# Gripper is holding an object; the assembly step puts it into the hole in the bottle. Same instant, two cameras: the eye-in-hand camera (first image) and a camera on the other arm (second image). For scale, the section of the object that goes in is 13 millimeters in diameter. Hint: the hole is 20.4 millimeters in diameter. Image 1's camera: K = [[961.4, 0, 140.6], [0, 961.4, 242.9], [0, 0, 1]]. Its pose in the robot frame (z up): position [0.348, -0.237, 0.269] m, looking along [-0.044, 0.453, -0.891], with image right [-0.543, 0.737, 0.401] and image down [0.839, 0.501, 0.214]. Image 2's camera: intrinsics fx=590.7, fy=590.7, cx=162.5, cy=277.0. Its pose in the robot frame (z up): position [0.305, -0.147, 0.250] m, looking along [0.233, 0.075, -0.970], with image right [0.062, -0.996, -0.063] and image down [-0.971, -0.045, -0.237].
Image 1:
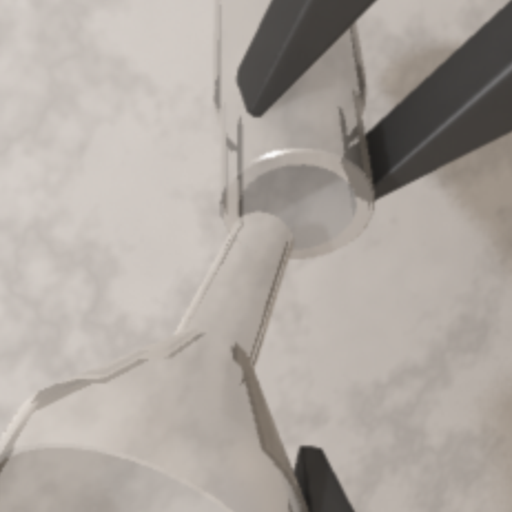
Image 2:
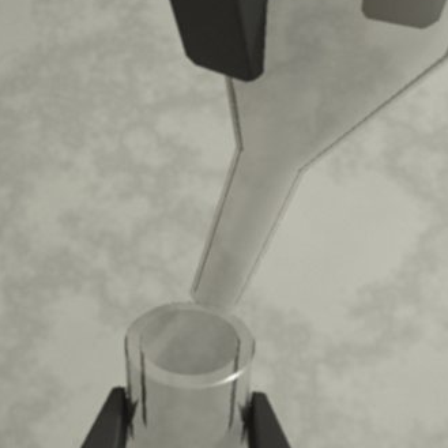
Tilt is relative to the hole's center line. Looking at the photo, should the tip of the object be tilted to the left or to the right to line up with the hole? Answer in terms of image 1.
To the left.
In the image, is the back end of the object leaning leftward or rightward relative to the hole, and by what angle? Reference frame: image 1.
Leftward, 16°
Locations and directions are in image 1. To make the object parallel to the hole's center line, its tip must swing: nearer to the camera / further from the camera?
nearer
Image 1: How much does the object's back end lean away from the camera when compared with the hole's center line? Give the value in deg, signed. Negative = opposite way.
-9
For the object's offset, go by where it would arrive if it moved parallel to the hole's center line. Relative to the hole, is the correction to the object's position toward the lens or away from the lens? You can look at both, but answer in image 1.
Away from the lens
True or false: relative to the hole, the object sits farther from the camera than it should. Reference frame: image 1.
False
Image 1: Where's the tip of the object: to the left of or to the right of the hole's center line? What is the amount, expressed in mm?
left, 5.9 mm
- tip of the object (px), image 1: [263, 237]
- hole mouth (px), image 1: [296, 208]
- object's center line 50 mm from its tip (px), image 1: [166, 464]
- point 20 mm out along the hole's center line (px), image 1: [302, 295]
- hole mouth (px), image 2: [189, 340]
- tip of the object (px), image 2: [214, 299]
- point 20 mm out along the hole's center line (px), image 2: [191, 257]
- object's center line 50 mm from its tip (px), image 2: [315, 46]
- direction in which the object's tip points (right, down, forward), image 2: [-0.29, 0.84, 0.47]
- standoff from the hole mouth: 7.6 mm
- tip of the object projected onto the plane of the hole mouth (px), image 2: [212, 329]
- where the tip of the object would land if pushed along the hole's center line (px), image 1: [262, 206]
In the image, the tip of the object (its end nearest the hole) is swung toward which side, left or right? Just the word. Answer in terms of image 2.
left
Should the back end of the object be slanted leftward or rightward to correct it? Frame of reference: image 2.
It should be slanted leftward.
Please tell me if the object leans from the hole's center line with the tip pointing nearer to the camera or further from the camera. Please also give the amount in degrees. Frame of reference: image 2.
nearer, 7°
